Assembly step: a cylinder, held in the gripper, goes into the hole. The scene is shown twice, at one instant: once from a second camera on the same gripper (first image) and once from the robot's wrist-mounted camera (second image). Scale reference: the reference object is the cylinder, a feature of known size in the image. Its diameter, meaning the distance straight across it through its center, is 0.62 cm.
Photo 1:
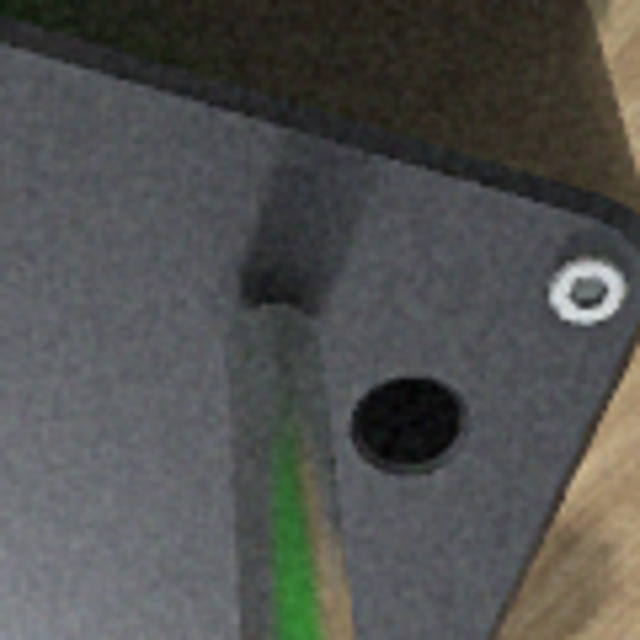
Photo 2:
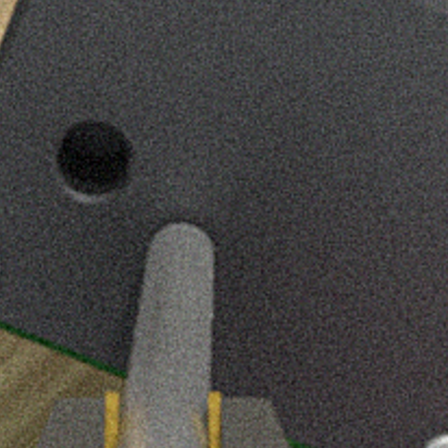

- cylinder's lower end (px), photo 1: [273, 345]
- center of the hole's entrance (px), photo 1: [410, 426]
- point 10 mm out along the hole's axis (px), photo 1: [420, 513]
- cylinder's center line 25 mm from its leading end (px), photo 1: [293, 591]
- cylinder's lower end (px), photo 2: [180, 255]
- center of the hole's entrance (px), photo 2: [92, 161]
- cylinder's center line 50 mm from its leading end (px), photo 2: [166, 400]
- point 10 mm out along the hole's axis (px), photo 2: [89, 184]
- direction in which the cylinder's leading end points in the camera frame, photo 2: [0.03, -0.30, 0.95]
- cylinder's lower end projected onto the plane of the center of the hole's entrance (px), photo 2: [180, 249]
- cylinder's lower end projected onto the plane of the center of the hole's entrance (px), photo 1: [272, 325]
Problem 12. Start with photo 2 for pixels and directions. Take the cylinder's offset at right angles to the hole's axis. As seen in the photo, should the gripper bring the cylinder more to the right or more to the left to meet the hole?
It should bring it more to the left.
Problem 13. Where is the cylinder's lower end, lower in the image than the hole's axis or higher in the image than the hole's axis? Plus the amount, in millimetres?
lower, 8.5 mm
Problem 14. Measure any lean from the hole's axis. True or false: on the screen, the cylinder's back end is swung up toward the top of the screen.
True
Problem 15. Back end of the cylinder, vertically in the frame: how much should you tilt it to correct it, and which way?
2°, down
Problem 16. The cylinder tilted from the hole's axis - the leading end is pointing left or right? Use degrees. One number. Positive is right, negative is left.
+2
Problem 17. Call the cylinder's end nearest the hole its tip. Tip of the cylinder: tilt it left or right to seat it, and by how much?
Left by 2°
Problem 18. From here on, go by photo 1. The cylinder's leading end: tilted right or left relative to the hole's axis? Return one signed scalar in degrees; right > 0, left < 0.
-2
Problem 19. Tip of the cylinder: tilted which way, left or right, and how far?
2° to the left
